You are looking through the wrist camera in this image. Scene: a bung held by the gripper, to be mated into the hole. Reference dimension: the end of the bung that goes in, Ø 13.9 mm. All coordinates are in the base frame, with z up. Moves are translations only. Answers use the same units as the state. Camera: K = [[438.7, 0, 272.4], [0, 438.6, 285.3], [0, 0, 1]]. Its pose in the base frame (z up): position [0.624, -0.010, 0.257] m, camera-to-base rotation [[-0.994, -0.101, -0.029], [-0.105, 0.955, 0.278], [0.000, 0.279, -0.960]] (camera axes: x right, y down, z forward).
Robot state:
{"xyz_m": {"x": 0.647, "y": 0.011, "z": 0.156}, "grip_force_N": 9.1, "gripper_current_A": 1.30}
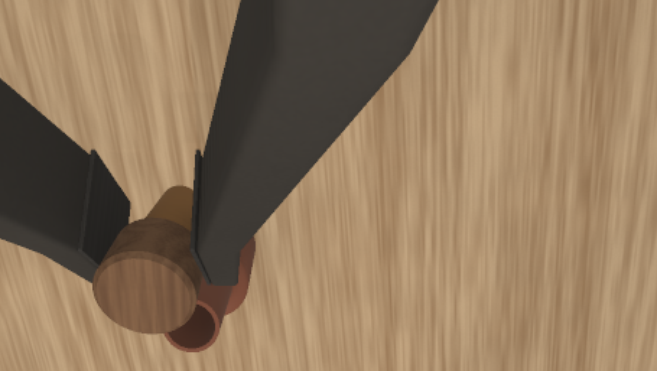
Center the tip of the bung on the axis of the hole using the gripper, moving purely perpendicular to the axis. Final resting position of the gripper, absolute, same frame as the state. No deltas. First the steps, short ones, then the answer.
Now at {"x": 0.647, "y": 0.011, "z": 0.156}
Move by {"x": -0.004, "y": 0.036, "z": 0.000}
x: 0.647 - 0.004 = 0.643
y: 0.011 + 0.036 = 0.047
z: 0.156 + 0.000 = 0.156
So: {"x": 0.643, "y": 0.047, "z": 0.156}
